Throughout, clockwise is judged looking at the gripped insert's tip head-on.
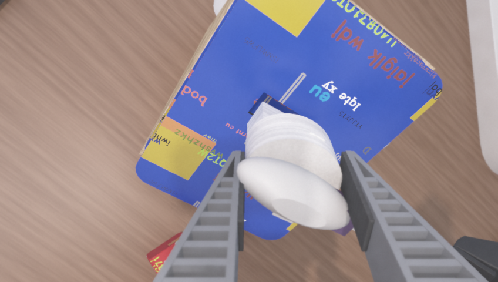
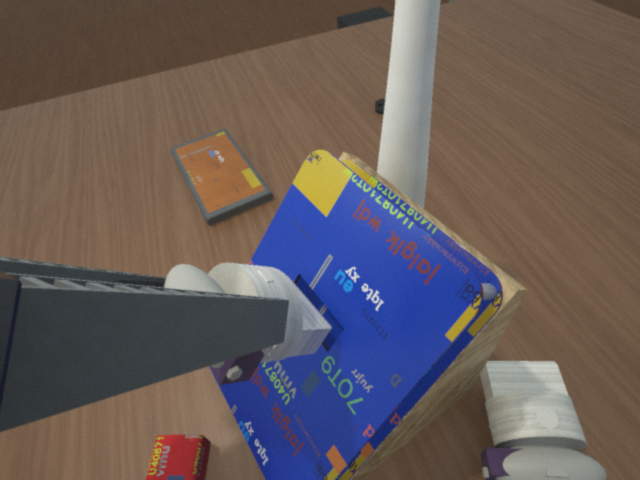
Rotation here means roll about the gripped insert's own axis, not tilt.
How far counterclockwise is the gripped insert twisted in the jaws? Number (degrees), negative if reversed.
31.3
